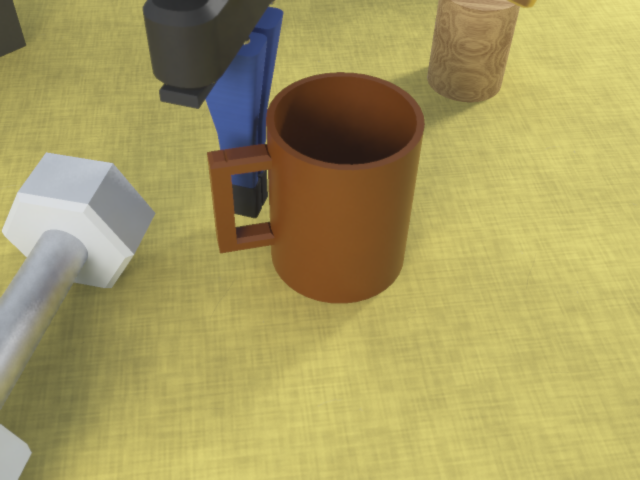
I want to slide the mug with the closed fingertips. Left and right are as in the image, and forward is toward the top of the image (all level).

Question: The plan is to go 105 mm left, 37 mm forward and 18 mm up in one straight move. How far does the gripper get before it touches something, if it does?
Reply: All the way
